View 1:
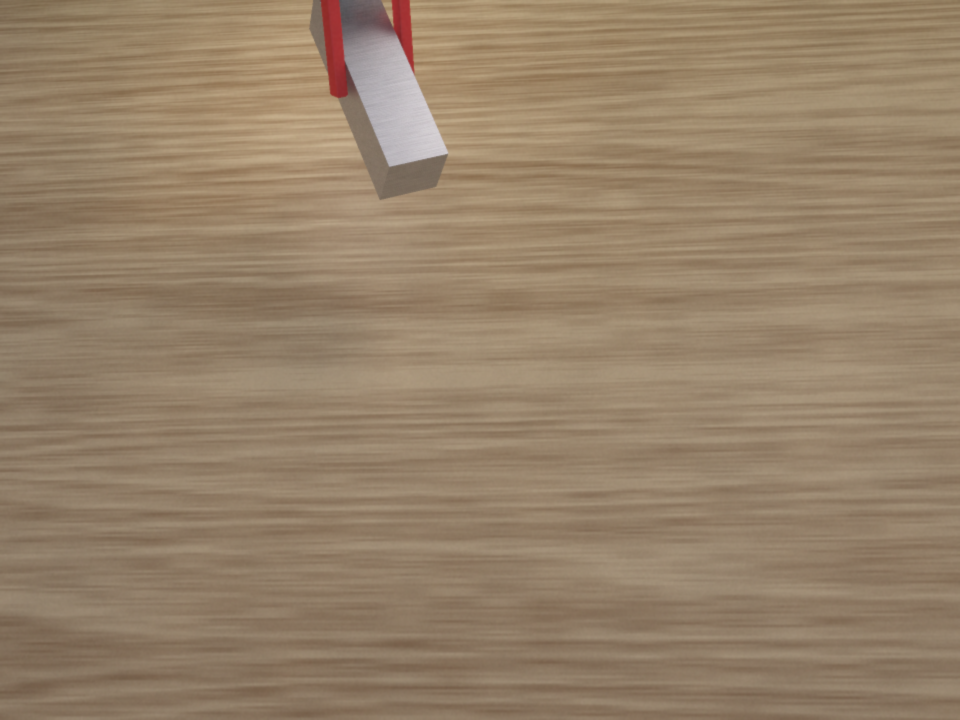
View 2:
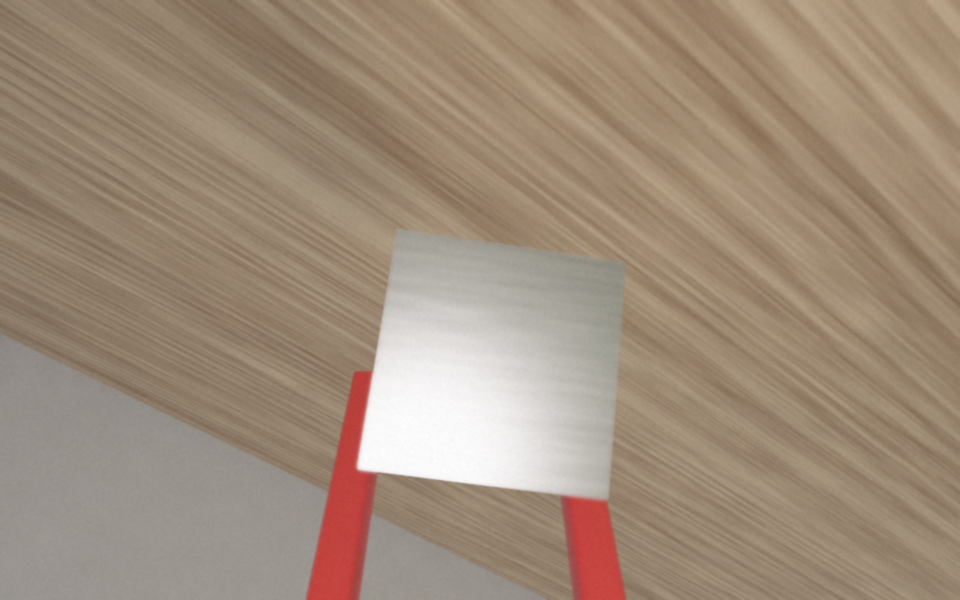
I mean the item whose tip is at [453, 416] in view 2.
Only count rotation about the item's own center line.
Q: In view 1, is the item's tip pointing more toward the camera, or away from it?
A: Toward
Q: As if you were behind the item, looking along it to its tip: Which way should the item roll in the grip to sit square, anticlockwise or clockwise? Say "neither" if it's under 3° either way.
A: Anticlockwise
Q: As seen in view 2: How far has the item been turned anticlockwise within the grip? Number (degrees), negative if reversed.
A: -7.2
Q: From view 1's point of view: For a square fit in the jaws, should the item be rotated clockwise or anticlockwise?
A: Clockwise
